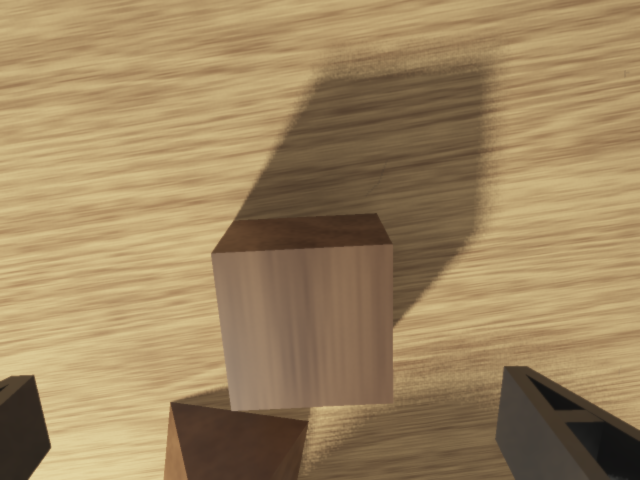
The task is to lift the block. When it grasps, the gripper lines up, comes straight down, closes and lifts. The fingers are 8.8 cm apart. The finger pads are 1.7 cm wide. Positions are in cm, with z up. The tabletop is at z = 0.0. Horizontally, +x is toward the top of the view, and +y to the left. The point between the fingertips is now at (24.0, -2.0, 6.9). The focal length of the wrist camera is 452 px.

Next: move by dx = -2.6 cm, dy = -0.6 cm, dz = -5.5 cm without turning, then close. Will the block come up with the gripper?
Yes.

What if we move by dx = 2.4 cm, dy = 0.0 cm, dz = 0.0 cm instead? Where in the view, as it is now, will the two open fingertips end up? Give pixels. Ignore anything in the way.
(18, 299) and (515, 290)

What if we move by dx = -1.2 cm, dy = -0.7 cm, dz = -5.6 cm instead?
(173, 328) and (449, 323)

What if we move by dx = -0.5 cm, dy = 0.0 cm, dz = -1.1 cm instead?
(76, 397) and (478, 390)

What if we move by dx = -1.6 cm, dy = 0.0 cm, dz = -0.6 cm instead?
(72, 453) and (480, 446)
